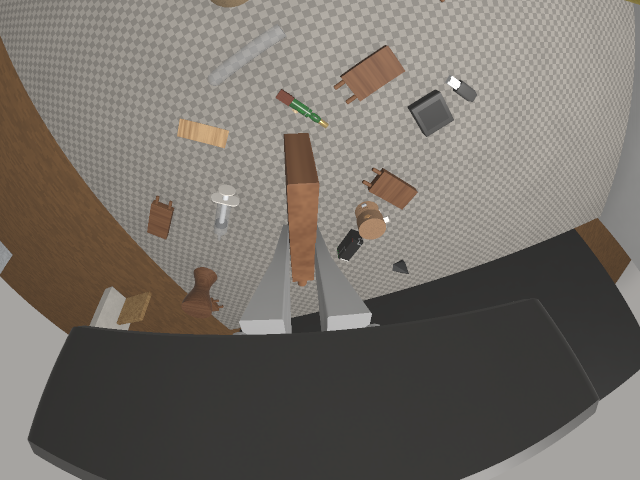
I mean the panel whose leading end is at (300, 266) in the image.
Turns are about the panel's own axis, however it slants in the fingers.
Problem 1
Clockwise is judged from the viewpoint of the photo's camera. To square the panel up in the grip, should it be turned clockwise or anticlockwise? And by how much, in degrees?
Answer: Clockwise, 3 deg

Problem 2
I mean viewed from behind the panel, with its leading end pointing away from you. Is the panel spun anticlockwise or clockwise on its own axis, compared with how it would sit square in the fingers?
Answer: Anticlockwise
